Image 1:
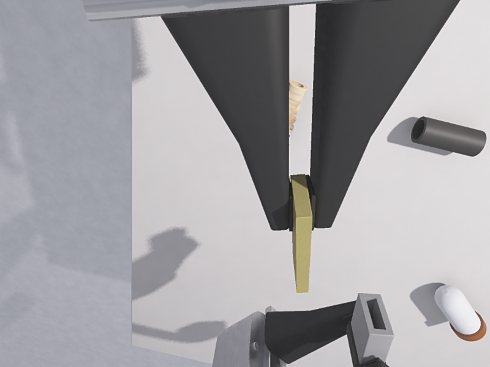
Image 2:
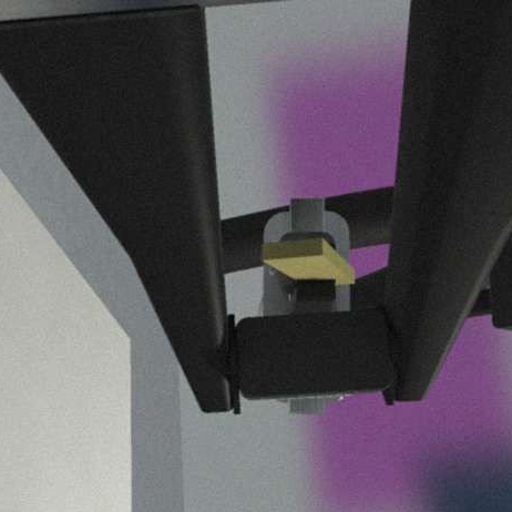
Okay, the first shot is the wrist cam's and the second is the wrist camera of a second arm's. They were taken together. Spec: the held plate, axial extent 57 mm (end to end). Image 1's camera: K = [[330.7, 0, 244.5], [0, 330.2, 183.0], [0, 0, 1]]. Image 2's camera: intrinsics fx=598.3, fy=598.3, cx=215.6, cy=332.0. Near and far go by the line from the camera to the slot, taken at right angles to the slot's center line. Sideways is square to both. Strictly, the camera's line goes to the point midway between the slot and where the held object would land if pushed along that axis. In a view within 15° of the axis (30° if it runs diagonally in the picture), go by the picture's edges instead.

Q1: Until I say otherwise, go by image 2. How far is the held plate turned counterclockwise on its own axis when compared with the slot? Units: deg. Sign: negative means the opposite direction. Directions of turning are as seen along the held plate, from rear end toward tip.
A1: 4
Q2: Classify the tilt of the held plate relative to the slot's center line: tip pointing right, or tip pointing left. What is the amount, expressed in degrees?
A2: 16° left
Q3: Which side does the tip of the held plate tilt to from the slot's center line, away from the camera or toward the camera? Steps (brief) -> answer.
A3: Tip at (291, 249)
50 mm back along its center line: (327, 275)
If it were straight, that would be at (281, 293)
The difference has a component of 28.5 px away from the camera
At about 2.65 px/mm, that's 28.5 / 2.65 = 10.8 mm
Its rear end leans asin(10.8 / 50) = 12° that way, so its tip points toward the camera
Answer: Toward
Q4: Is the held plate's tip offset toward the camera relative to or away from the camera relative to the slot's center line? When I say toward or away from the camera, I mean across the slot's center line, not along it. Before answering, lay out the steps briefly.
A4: Image 2: tip at (291, 249), slot at (298, 373)
Image 1: tip at (300, 273), slot at (375, 312)
Let g be the gap along the axis, d the offset away from image 2's camera, and s the offset to the right in image 2
s ≈ -12.0 mm
In image 2 it looks -27.4 mm out along the axis: 0.15 g - 0.95 d - 0.29 s = -27.4
In image 1 it looks 3.3 mm out along the axis: 0.68 g - 0.55 d - 0.49 s = 3.3
Solving: g = 25.8 mm, d = 36.6 mm
Answer: Away
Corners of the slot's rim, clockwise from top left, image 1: (365, 297), (376, 298), (386, 329), (374, 328)
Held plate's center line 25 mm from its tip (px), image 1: (300, 245)
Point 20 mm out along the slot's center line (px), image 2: (291, 382)
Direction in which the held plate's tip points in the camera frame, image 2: [-0.37, -0.06, -0.93]
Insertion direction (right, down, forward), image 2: [-0.05, -0.18, -0.98]
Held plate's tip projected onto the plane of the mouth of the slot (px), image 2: (299, 214)
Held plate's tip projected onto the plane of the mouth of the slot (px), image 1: (295, 312)
